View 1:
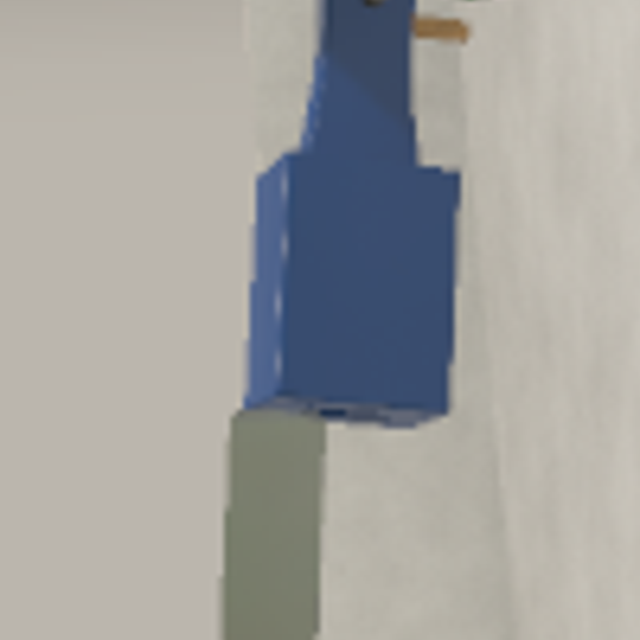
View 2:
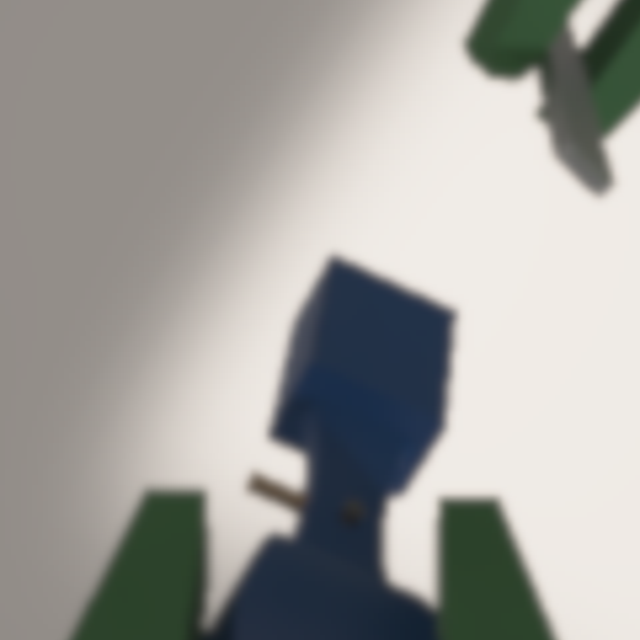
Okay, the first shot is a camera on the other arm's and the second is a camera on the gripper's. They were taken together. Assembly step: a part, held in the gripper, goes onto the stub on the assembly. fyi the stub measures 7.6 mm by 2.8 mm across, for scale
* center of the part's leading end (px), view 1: x=345, y=414
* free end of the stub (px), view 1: x=279, y=411
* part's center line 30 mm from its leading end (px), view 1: x=361, y=98
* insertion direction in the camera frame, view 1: [-0.05, 1.00, -0.05]
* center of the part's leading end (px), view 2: x=374, y=317
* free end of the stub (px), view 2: x=585, y=173
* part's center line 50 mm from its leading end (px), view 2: x=329, y=603
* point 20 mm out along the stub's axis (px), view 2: x=604, y=251
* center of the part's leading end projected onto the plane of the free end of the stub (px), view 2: x=374, y=312
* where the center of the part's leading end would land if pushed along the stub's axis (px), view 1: x=345, y=425
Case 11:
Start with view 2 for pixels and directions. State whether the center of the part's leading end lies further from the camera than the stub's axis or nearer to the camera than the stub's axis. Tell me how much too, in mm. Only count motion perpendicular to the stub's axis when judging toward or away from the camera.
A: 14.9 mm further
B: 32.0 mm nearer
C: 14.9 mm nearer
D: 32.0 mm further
A
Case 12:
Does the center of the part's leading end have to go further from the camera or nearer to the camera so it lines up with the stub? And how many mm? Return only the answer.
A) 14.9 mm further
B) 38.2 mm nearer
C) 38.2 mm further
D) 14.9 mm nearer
D
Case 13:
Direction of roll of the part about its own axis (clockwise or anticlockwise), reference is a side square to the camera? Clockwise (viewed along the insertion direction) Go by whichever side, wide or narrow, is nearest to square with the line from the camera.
clockwise
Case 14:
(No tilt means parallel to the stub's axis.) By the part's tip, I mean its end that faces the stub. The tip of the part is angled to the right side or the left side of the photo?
It is angled to the right side.
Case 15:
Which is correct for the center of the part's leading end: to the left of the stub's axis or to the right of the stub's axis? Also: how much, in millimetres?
left, 25.8 mm
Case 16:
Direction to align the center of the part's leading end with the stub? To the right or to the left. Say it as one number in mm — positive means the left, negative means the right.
-25.8
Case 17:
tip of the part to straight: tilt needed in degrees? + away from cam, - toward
+4°
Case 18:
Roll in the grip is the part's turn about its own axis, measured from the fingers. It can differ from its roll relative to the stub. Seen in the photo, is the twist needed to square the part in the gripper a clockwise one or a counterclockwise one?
It's a counterclockwise twist.
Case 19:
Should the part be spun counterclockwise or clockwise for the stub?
Clockwise
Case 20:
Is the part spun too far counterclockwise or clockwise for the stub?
Counterclockwise
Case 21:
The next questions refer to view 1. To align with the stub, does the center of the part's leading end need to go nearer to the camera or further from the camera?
nearer
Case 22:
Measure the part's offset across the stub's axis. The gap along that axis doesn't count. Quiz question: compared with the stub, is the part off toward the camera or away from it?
Away from it
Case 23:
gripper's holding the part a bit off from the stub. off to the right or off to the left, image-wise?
to the right
